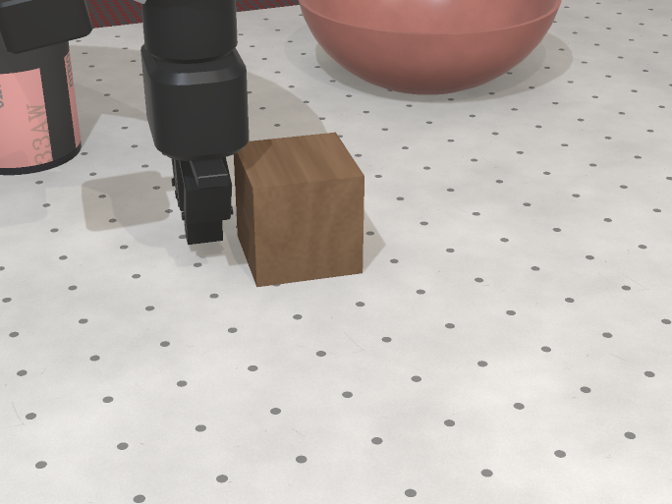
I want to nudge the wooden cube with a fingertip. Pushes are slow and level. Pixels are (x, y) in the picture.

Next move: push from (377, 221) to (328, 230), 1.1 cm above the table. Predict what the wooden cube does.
It slides along with almost no turn.

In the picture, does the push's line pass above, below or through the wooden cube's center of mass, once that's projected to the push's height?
Through it

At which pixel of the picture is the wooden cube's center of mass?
(297, 207)
